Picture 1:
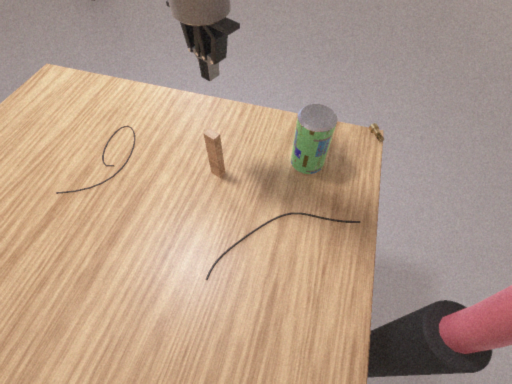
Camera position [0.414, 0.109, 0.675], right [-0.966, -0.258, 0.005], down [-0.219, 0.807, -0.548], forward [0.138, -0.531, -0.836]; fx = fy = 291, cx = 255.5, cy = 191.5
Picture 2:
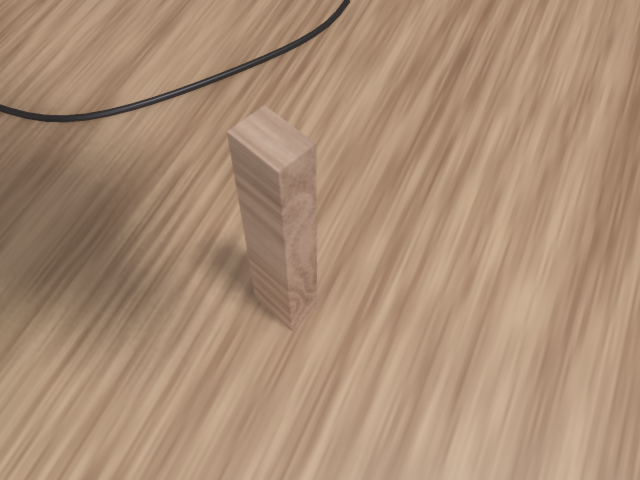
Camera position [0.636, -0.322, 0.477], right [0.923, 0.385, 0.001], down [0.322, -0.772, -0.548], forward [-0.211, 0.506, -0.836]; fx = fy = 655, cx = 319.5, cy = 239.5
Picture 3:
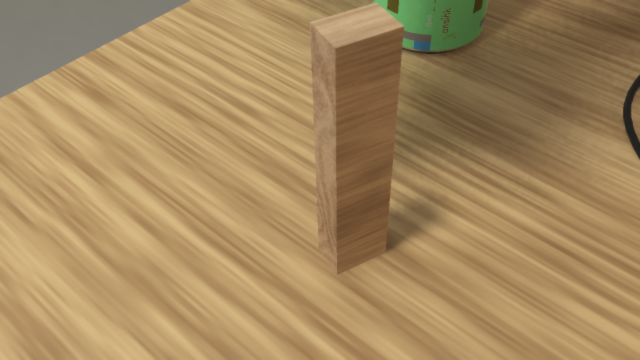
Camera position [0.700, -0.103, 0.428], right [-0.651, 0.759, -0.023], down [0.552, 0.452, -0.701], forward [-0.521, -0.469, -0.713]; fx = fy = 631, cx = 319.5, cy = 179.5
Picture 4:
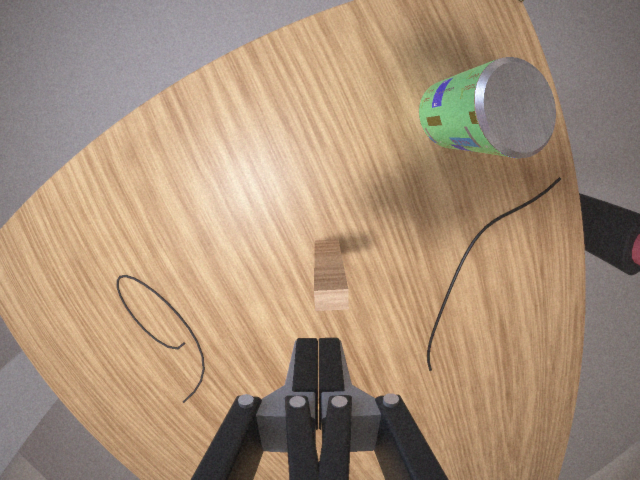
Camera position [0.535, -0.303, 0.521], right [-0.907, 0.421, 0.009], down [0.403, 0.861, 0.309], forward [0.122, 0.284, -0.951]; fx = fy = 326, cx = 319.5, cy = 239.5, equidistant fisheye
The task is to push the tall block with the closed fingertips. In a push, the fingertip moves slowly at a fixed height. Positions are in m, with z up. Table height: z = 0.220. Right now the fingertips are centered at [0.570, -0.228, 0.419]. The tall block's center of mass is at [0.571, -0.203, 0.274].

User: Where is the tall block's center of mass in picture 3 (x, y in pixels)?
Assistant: [353, 156]

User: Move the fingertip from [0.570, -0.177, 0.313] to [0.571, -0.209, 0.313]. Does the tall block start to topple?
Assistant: Yes
